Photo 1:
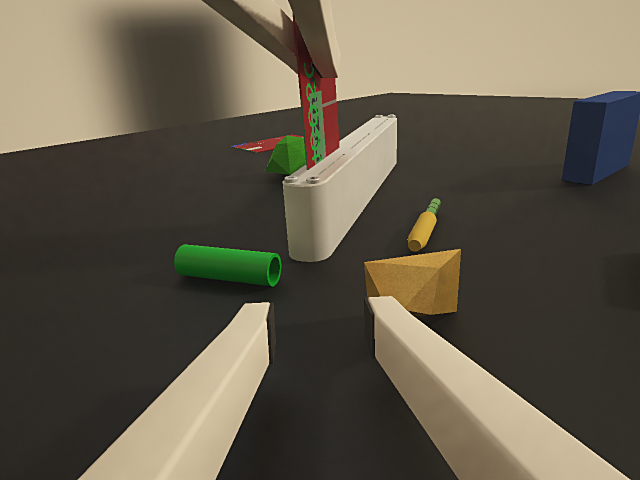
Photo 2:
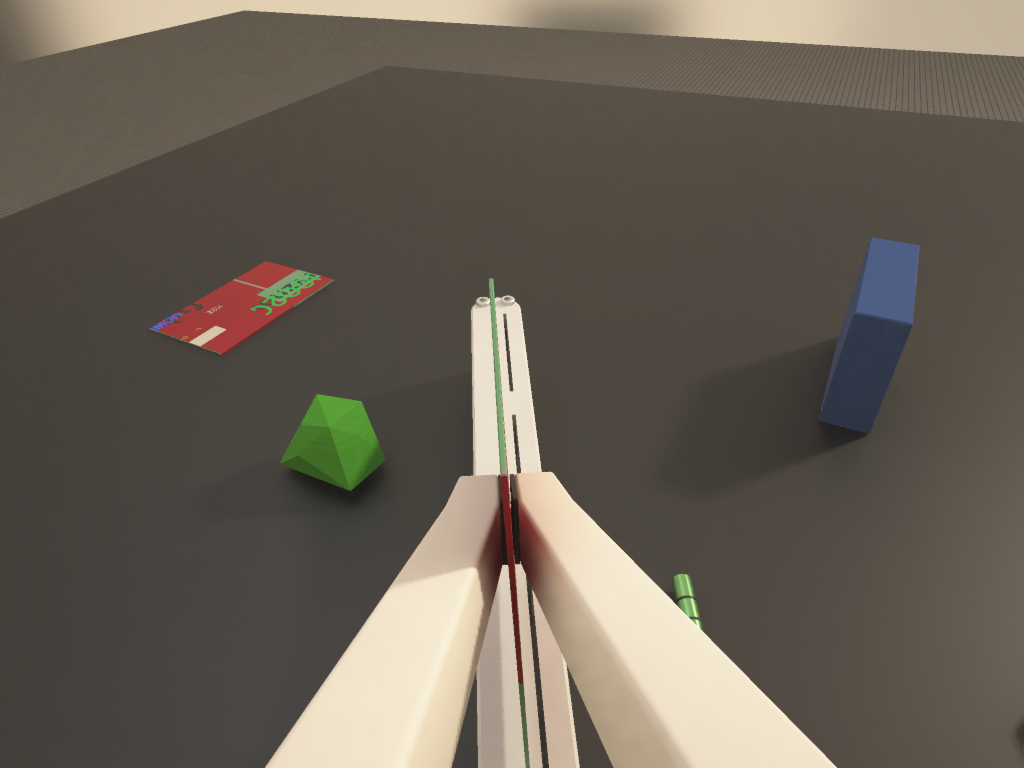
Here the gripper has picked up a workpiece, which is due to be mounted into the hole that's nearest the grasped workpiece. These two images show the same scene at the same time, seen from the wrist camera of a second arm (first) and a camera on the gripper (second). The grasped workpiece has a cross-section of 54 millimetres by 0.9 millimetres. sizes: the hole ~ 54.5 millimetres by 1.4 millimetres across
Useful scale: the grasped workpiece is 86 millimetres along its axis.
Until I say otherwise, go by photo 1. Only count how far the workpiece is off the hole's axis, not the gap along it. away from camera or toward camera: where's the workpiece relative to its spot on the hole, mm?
away from camera, 5 mm

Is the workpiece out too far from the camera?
Yes

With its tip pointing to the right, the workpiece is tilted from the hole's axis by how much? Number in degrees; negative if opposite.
1.4

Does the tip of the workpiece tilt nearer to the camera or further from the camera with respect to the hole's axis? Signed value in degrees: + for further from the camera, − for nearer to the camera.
-0.8
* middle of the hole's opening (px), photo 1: (330, 165)
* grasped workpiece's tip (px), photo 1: (324, 157)
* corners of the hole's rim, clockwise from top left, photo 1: (312, 178), (342, 154), (344, 154), (315, 178)
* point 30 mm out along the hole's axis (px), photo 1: (327, 105)
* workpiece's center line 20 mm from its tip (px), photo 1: (321, 119)
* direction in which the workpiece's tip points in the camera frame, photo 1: [0.08, 0.93, 0.37]
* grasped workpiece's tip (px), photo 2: (519, 650)
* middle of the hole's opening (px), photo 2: (537, 670)
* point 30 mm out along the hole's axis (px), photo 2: (536, 594)
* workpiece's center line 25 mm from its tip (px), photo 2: (514, 586)
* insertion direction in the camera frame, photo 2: [0.02, 0.79, 0.61]
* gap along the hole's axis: 3 mm
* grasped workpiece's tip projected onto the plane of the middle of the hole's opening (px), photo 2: (519, 657)
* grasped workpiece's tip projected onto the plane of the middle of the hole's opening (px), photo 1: (325, 163)

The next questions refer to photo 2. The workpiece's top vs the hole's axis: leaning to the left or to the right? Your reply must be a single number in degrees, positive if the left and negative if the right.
1.5

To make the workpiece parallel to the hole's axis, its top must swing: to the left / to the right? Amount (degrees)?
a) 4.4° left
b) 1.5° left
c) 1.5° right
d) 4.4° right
c

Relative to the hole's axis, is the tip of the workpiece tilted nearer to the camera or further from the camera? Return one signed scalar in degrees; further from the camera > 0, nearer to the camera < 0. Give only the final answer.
-0.2
